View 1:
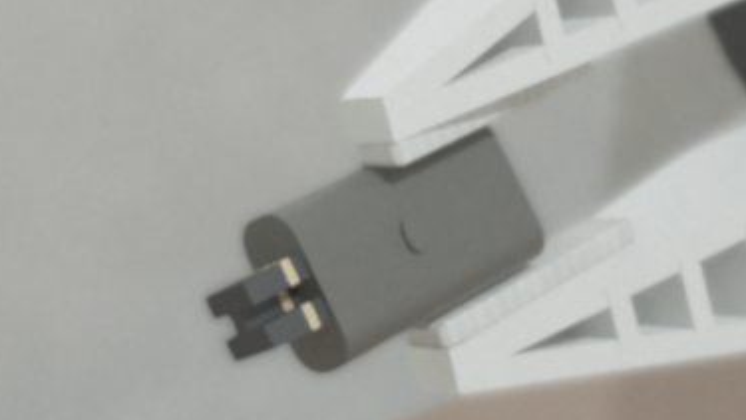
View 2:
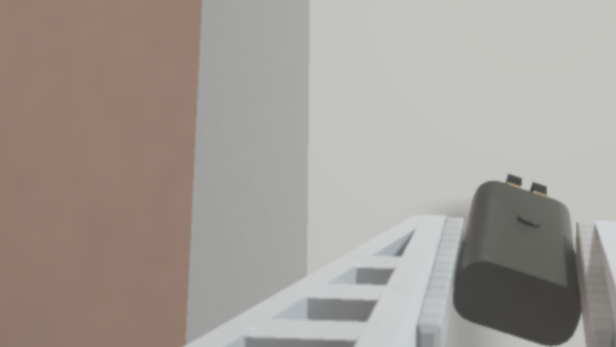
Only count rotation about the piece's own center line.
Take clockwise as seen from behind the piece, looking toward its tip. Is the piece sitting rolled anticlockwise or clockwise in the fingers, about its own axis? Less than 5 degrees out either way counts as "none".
clockwise
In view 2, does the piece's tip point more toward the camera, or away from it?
away
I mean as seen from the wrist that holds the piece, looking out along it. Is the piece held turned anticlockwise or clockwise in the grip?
clockwise
